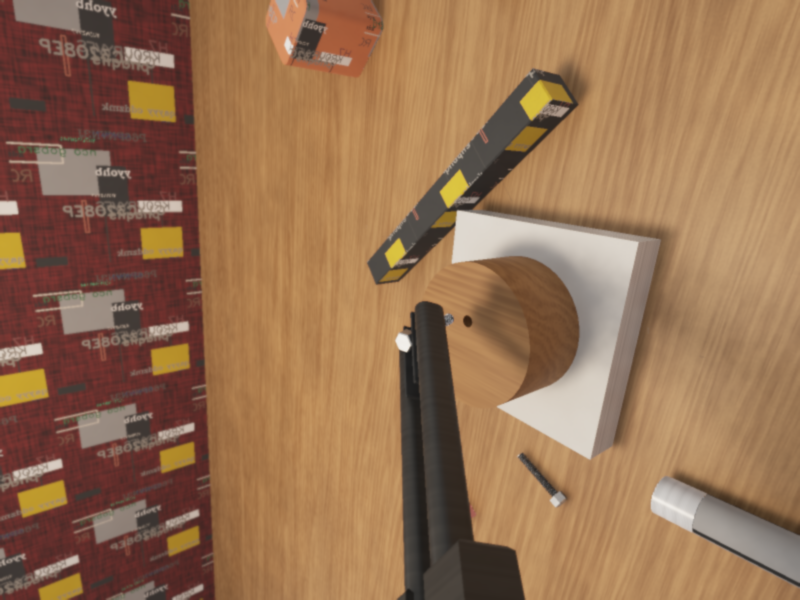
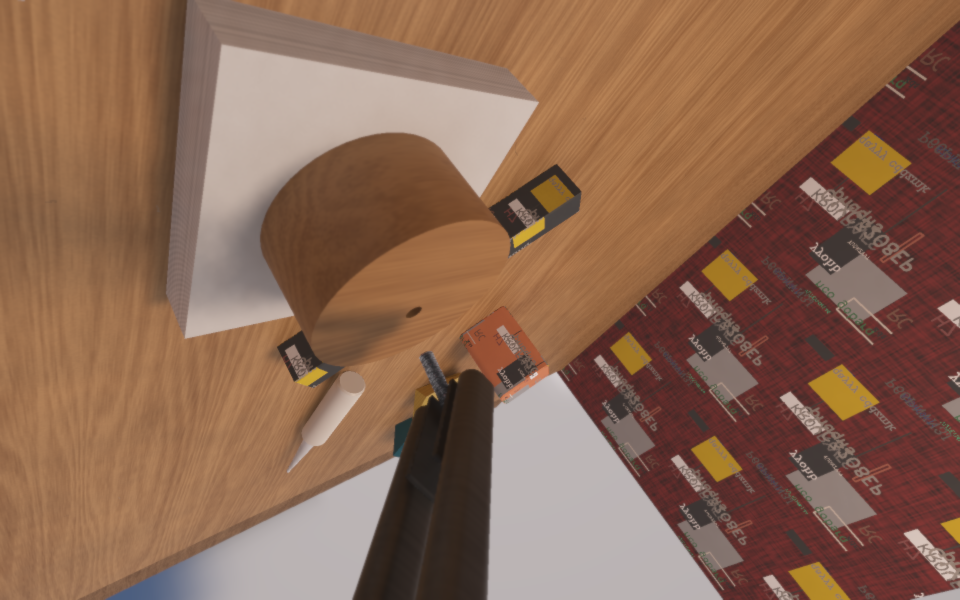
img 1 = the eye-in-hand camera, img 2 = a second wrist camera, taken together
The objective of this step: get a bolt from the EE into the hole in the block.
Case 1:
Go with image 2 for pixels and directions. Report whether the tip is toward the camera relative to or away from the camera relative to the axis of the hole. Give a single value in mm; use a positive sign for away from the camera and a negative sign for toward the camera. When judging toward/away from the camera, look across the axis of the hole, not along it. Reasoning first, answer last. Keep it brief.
Image 2: tip at [425, 355], hole at [413, 312]
Image 1: tip at [449, 318], hole at [467, 321]
Let g be the gap along the axis, d the offset away from image 2's camera, and s the offset to the right in image 2
s ≈ -3.4 mm
In image 2 it looks 11.2 mm out along the axis: 0.92 g + 0.39 d + 0.01 s = 11.2
In image 1 it looks -2.5 mm across the axis (down is positive): -0.98 d + 0.21 s = -2.5
Solving: g = 11.4 mm, d = 1.8 mm
Answer: 1.8
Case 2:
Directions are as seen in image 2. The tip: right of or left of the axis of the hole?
left
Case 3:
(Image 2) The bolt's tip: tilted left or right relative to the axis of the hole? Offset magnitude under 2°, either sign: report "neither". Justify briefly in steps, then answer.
Tip at [425, 355]
10 mm back along its center line: [440, 386]
If it were straight, that would be at [445, 386]
The difference has a component of 4.1 px left
At about 3.96 px/mm, that's 4.1 / 3.96 = 1.0 mm
Its rear end leans asin(1.0 / 10) = 6° that way, so its tip points right
Answer: right
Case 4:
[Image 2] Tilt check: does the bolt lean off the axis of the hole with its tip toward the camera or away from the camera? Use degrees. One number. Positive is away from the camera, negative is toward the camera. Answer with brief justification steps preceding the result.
If it were straight, the bolt would be seen about 72° from end-on
It's seen about 61° from end-on
Its rear end leans 72 - 61 = 11° toward the camera, so its tip points away from the camera
Answer: 11
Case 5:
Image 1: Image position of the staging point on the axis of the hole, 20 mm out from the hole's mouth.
[429, 329]
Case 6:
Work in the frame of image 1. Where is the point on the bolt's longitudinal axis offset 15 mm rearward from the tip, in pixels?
[425, 331]
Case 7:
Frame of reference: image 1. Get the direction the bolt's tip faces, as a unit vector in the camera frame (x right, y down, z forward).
[0.66, -0.27, 0.70]
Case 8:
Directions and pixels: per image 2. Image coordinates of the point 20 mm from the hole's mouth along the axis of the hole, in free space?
[452, 372]
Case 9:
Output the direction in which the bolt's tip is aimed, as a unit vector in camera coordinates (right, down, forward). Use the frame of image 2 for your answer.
[-0.43, -0.73, 0.53]
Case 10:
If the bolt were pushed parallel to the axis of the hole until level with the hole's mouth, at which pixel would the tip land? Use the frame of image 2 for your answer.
[404, 321]
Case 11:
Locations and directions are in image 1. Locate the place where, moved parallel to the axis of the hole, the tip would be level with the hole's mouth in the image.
[471, 313]
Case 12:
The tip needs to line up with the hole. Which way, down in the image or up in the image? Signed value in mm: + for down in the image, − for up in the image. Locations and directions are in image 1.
2.5
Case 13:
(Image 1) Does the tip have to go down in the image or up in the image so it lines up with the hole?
down
